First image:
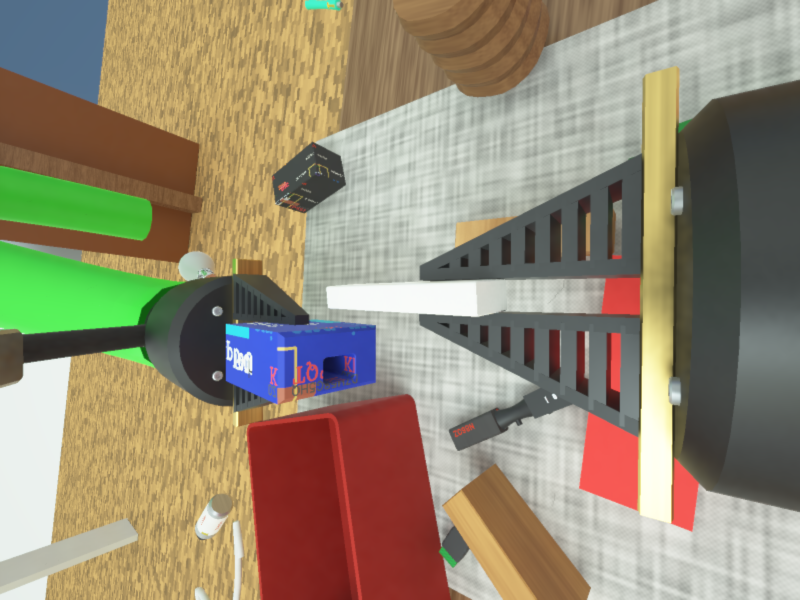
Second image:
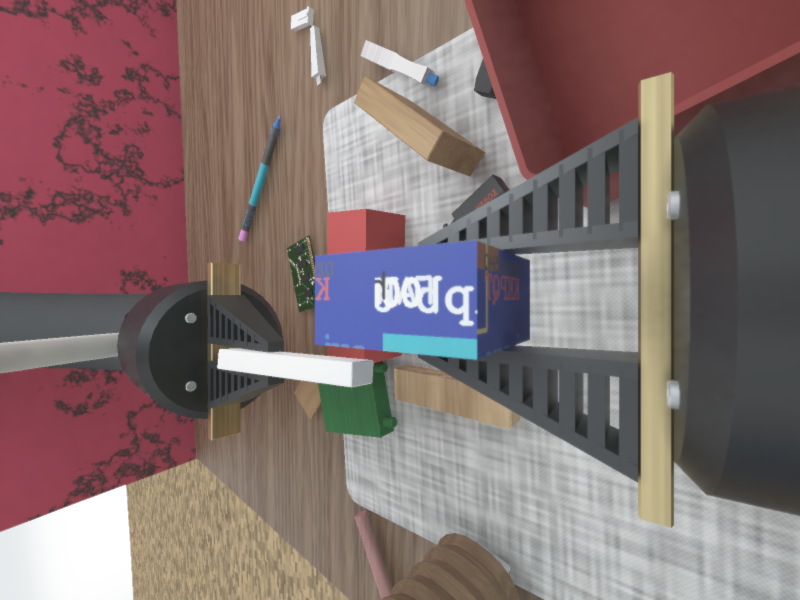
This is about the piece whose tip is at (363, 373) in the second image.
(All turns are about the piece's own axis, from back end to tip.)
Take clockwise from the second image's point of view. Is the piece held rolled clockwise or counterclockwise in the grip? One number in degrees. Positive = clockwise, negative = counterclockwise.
5
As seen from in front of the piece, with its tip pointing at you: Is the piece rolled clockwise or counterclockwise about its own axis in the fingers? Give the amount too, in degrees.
Clockwise, 5°
